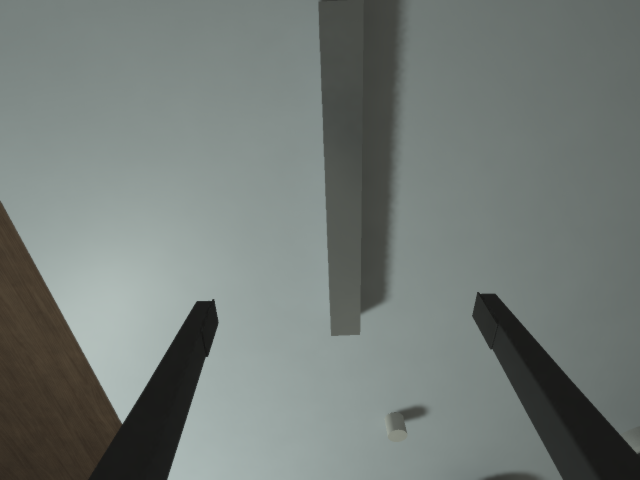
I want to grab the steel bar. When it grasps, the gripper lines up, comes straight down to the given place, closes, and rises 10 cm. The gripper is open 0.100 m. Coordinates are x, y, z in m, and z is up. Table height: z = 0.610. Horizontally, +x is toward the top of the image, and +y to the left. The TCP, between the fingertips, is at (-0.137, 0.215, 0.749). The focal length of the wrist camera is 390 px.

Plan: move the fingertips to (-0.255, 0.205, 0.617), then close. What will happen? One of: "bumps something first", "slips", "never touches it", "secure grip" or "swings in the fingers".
swings in the fingers

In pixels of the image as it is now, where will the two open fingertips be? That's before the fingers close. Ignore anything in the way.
(281, 319) and (401, 316)

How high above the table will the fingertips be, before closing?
0.007 m
